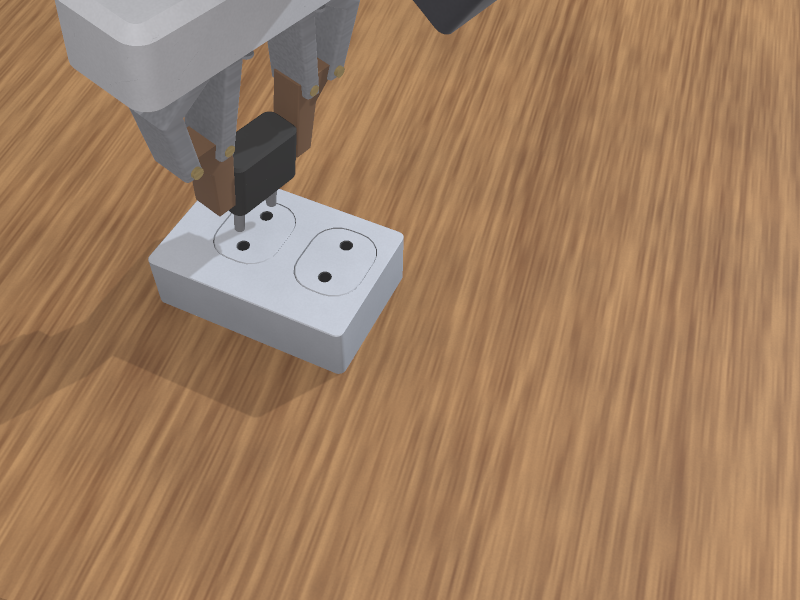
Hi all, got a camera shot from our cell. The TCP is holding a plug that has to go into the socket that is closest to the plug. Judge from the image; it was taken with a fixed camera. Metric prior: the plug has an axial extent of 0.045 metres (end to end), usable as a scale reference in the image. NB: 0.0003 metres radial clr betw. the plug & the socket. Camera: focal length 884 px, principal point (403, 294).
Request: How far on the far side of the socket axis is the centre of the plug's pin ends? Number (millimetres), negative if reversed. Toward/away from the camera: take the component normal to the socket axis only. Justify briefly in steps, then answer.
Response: Tip at (255, 216), socket at (254, 230)
Gap along the axis ≈ 7.4 mm
Pushed straight in, it lands at (257, 228)
Its miss has a component of 1.9 px further from the camera
Scale that way ≈ 1.72 px/mm
Offset = 1.9 / 1.72 = 1.1 mm
=> +1.1
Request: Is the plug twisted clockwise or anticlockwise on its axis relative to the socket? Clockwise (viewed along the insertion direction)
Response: Clockwise
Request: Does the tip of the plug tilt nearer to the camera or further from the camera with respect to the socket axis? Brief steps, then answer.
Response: If it were straight, the plug would be seen about 44° from end-on
It's seen about 40° from end-on
Its upper end leans 44 - 40 = 4° nearer to the camera, so its tip points further from the camera
=> Further
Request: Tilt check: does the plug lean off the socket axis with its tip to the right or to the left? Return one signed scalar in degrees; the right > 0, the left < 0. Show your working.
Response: Tip at (255, 216)
30 mm back along its center line: (254, 166)
If it were straight, that would be at (247, 163)
The difference has a component of 7.2 px to the right
At about 2.57 px/mm, that's 7.2 / 2.57 = 2.8 mm
Its upper end leans asin(2.8 / 30) = 5° that way, so its tip points to the left
=> -5
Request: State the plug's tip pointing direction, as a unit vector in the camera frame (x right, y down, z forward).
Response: [-0.12, 0.58, 0.81]
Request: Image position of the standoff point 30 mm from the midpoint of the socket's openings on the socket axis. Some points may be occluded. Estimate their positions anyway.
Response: (246, 179)
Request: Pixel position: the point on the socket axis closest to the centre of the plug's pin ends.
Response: (252, 218)
